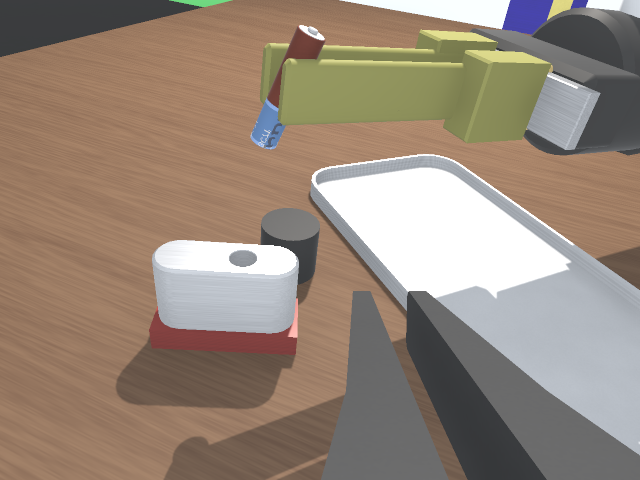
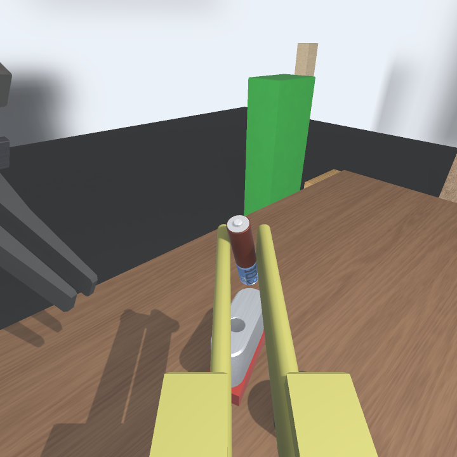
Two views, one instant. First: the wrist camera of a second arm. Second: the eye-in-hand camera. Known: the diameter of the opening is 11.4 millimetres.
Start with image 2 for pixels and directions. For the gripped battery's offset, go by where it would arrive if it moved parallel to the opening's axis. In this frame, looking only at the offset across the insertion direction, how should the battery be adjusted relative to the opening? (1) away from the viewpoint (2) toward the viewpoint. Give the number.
1

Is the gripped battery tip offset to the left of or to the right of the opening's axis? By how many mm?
right, 6.8 mm

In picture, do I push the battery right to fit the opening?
No

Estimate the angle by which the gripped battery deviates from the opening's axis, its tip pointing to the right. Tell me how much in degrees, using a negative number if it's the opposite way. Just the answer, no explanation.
8

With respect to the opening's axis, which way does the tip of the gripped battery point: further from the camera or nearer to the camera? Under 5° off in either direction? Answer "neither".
further
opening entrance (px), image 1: [243, 258]
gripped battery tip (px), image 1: [263, 141]
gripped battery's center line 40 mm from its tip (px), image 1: [307, 43]
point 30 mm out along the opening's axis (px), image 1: [243, 196]
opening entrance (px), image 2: [236, 324]
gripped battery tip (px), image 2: [249, 276]
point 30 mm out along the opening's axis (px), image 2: [237, 290]
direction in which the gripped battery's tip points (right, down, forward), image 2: [0.16, 0.63, 0.76]
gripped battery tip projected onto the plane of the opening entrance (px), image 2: [246, 337]
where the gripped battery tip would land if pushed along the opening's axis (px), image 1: [259, 245]

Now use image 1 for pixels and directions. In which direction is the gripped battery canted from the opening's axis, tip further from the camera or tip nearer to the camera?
further

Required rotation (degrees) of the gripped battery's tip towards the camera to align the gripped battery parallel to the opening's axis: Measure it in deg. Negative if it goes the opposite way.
3
